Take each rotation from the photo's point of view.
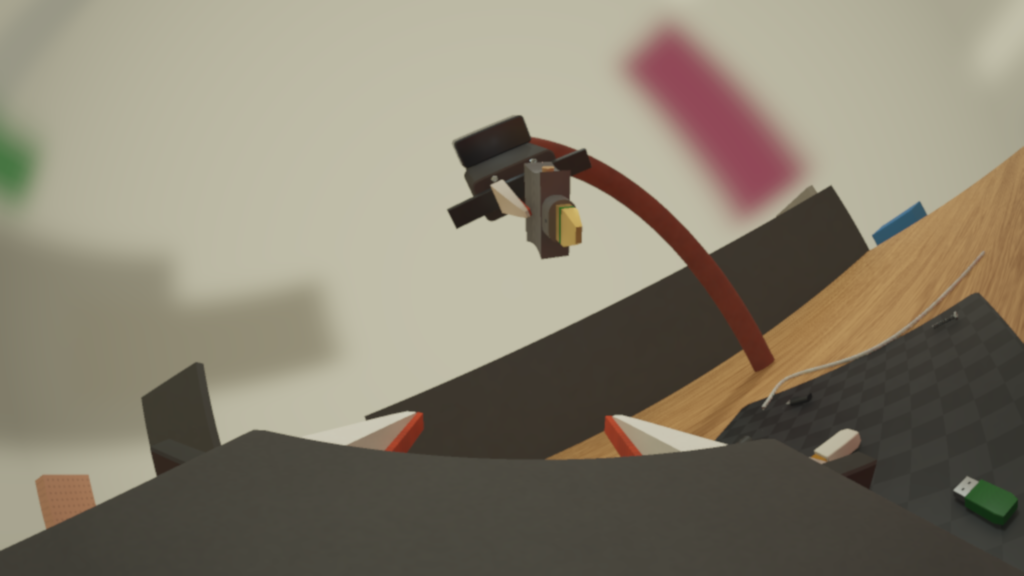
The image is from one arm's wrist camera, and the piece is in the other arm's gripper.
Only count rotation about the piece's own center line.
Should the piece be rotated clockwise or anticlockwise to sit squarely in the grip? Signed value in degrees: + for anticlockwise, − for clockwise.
20
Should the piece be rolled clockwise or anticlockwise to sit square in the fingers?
anticlockwise
